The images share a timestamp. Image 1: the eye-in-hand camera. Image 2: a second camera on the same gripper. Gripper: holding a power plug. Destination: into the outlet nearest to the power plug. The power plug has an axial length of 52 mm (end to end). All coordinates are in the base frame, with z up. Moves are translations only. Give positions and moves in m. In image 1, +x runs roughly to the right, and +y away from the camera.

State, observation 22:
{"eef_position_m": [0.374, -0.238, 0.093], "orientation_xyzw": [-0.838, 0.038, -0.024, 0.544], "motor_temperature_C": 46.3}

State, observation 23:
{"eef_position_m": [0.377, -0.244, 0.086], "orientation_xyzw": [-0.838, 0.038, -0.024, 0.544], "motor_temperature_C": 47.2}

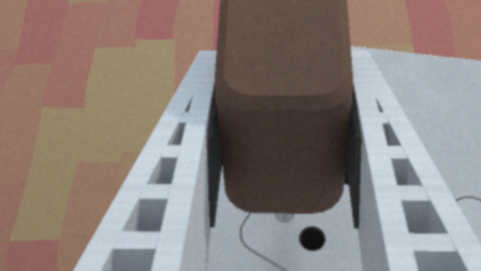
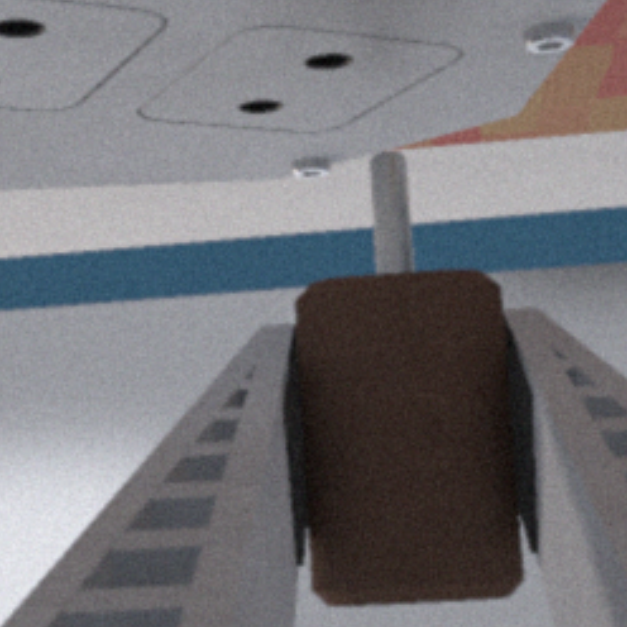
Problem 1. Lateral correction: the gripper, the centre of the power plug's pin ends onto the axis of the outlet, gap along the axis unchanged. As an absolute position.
[0.388, -0.245, 0.086]
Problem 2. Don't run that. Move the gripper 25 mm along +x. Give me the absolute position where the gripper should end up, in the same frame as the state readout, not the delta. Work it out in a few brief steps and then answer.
Now at [0.377, -0.244, 0.086]
Move by [0.025, 0.000, 0.000]
x: 0.377 + 0.025 = 0.402
y: -0.244 + 0.000 = -0.244
z: 0.086 + 0.000 = 0.086
=> [0.402, -0.244, 0.086]
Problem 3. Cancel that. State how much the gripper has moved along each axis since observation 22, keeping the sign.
[0.003, -0.006, -0.007]
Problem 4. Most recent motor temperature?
47.2 C
